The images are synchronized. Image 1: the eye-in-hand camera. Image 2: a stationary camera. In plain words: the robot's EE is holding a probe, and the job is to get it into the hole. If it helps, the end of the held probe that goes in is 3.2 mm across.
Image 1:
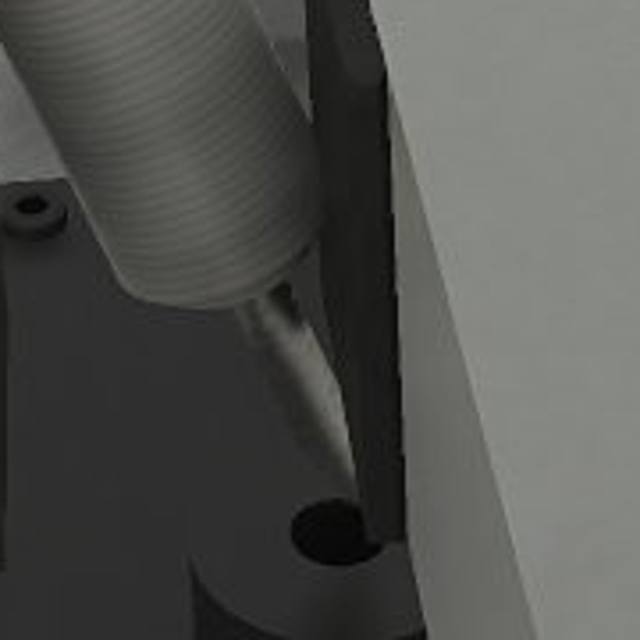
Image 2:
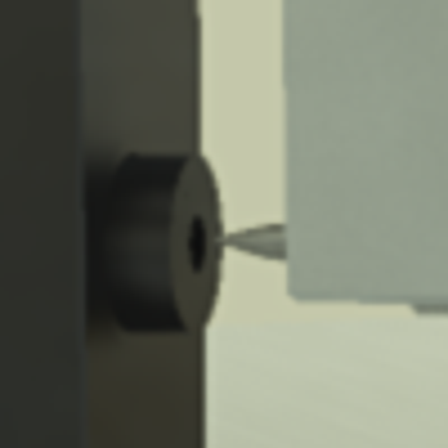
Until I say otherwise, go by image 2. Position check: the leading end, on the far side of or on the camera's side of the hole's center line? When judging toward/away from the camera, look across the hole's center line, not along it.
Camera's side

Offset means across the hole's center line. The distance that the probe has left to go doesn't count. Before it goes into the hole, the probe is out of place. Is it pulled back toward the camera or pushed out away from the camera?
Pulled back

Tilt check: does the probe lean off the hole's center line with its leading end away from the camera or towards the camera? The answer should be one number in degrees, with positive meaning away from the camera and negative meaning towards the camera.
-19

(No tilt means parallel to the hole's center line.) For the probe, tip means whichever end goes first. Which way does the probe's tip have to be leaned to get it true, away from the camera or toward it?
Away

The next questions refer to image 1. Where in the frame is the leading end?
(360, 505)

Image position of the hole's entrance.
(338, 532)

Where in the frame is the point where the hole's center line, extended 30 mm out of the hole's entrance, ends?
(309, 19)

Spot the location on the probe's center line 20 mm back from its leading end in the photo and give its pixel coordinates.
(206, 186)

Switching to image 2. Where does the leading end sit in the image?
(216, 239)

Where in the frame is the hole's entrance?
(197, 243)

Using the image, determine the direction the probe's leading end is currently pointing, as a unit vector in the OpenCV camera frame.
[-1.00, -0.04, -0.01]

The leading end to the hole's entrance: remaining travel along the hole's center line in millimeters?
2.0 mm

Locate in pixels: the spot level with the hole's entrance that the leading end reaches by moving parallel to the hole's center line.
(193, 239)

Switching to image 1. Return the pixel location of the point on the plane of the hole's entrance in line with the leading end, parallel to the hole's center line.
(362, 536)

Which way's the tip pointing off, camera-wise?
Toward the camera.
